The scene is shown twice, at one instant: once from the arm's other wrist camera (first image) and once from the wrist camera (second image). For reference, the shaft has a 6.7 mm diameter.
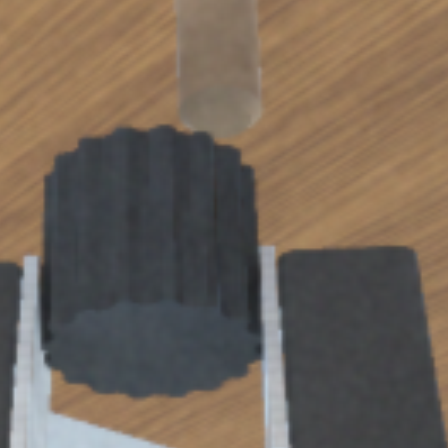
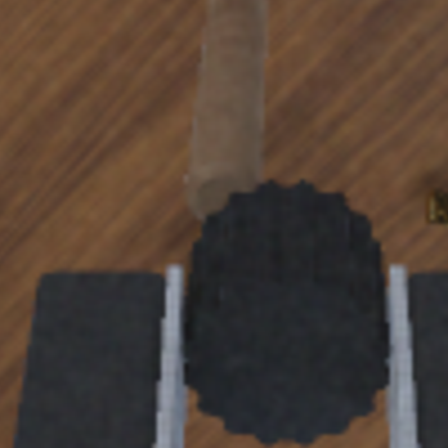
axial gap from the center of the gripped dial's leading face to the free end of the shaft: 6.9 mm
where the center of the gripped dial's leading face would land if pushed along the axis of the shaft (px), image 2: (286, 218)
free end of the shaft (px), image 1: (220, 121)
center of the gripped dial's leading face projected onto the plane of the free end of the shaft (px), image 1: (149, 110)
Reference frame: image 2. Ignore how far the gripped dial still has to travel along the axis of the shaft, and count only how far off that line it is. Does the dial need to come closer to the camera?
Yes.
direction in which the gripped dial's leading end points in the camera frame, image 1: [-0.01, -0.88, 0.47]
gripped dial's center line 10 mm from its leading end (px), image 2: (286, 332)
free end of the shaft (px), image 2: (222, 200)
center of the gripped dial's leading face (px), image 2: (286, 261)
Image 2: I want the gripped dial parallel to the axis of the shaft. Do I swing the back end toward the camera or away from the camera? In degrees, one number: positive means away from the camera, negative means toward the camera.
0
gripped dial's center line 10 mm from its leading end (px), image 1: (151, 299)
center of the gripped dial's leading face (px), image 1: (150, 184)
